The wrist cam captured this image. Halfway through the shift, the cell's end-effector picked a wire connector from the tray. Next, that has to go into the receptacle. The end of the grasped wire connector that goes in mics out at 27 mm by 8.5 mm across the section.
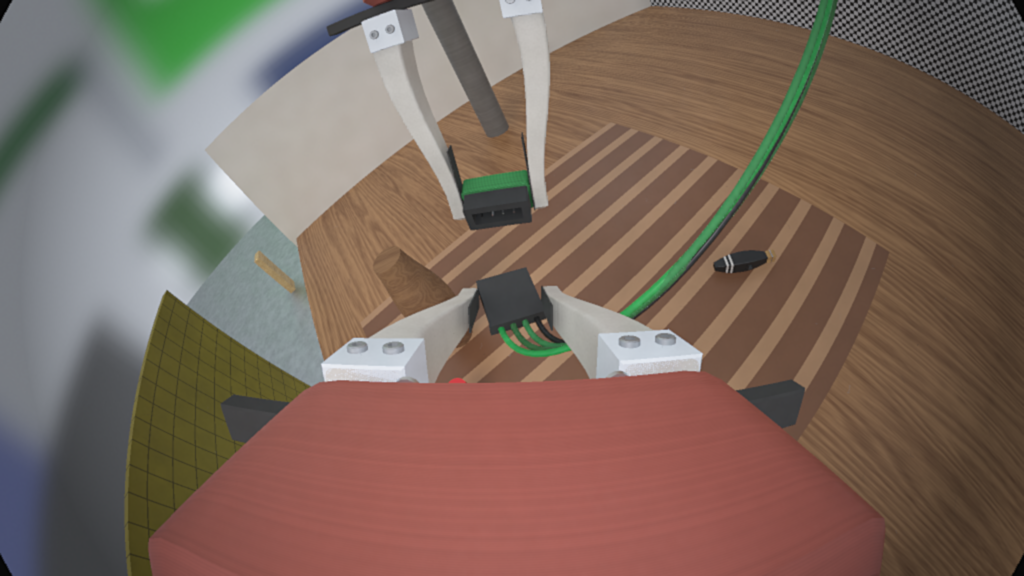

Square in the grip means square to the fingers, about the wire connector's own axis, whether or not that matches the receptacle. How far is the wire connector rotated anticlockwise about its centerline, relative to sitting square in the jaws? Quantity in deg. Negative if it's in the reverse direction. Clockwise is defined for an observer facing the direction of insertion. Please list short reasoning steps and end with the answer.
Across its leading end, its midline runs from (476, 285) to (525, 271)
Square in the fingers, that would run from (476, 285) to (525, 271)
So it's rolled about 0°
=> 0
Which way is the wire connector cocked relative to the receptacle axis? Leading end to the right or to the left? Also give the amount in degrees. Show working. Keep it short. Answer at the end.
Leading end at (501, 278)
20 mm back along its center line: (513, 309)
If it were straight, that would be at (501, 312)
The difference has a component of 12.0 px to the right
At about 2.03 px/mm, that's 12.0 / 2.03 = 5.9 mm
Its tail end leans asin(5.9 / 20) = 17° that way, so its leading end points to the left
=> 17 degrees left
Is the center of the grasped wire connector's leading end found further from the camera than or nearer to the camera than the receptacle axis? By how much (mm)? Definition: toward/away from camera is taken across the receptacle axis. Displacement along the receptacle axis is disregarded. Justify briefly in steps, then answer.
Leading end at (501, 278), receptacle at (497, 216)
Gap along the axis ≈ 32.6 mm
Pushed straight in, it lands at (501, 230)
Its miss has a component of 14.4 px further from the camera
Scale that way ≈ 1.19 px/mm
Offset = 14.4 / 1.19 = 12.1 mm
=> 12.1 mm further
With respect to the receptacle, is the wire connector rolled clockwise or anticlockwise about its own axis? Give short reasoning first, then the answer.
Across its leading end, its midline runs from (476, 285) to (525, 271)
Matched to the receptacle, that would run from (477, 287) to (525, 269)
So it's rolled about 10° clockwise
=> Clockwise
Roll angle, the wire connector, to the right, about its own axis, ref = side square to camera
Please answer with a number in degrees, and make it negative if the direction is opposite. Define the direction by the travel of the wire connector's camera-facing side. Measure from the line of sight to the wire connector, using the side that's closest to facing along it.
10
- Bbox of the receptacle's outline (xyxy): [471, 207, 523, 225]
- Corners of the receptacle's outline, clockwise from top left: (471, 214), (521, 207), (523, 218), (475, 225)
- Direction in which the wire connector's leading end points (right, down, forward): [-0.31, -0.78, 0.54]
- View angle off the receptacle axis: 47 degrees
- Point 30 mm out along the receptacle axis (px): (497, 260)
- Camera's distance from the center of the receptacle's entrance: 19.8 cm
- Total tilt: 17 degrees
